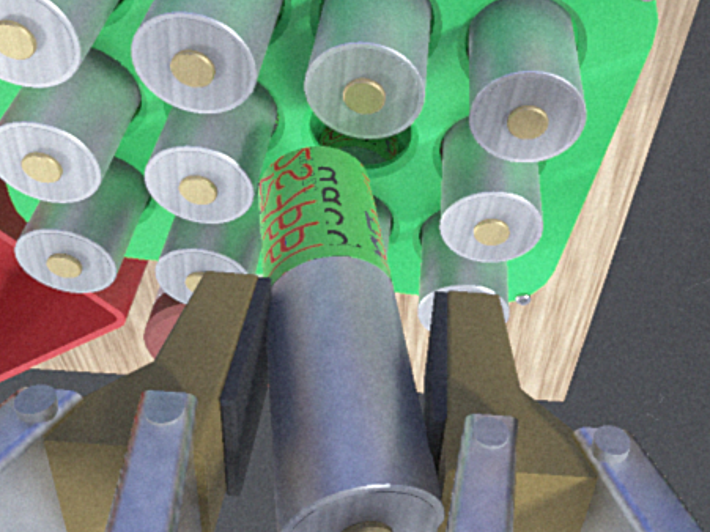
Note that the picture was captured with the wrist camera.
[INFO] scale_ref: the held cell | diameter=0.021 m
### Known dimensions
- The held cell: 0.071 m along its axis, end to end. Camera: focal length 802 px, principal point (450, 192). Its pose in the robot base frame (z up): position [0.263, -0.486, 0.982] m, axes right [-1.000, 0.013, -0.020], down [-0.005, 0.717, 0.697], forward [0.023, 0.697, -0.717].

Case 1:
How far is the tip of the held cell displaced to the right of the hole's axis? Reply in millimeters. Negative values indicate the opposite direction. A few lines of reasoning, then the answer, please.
Leading end at (314, 190), hole at (359, 136)
Gap along the axis ≈ 25.2 mm
Pushed straight in, it lands at (331, 108)
Its miss has a component of 32.8 px left
Scale that way ≈ 4.67 px/mm
Offset = 32.8 / 4.67 = 7.0 mm
Answer: -7.0
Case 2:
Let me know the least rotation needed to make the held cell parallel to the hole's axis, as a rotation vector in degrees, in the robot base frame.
[-5, 14, 0]
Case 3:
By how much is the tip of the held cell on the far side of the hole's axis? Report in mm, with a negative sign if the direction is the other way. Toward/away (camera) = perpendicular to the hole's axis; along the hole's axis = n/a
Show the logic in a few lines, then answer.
Leading end at (314, 190), hole at (359, 136)
Gap along the axis ≈ 25.2 mm
Pushed straight in, it lands at (331, 108)
Its miss has a component of 22.4 px to the near side
Scale that way ≈ 3.54 px/mm
Offset = 22.4 / 3.54 = 6.3 mm
Answer: -6.3
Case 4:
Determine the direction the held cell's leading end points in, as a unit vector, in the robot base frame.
[0.24, 0.08, -0.97]
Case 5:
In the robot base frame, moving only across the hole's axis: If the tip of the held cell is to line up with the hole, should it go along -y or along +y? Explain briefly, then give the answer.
Move right ≈ 7.0 mm, along [-0.97, 0.24, 0.00]
Move to the far side ≈ 6.3 mm, along [0.24, 0.97, 0.00]
y: 7.0 × 0.24 + 6.3 × 0.97 = 7.8 mm
Answer: +y
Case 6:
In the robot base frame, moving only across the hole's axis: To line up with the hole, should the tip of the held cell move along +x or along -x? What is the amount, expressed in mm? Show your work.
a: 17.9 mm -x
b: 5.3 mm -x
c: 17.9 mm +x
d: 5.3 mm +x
Move right ≈ 7.0 mm, along [-0.97, 0.24, 0.00]
Move to the far side ≈ 6.3 mm, along [0.24, 0.97, 0.00]
x: 7.0 × -0.97 + 6.3 × 0.24 = -5.3 mm
Answer: b
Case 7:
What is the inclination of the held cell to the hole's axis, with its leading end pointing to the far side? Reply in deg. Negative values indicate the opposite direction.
+8
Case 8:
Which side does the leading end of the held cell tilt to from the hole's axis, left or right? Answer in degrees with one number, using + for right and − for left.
-12
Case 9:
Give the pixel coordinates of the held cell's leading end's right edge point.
(368, 192)
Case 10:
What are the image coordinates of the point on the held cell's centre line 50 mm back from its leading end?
(345, 404)
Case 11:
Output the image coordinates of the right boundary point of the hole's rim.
(410, 145)
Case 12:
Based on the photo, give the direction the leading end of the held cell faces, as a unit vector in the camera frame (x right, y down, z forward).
[-0.21, -0.62, 0.76]
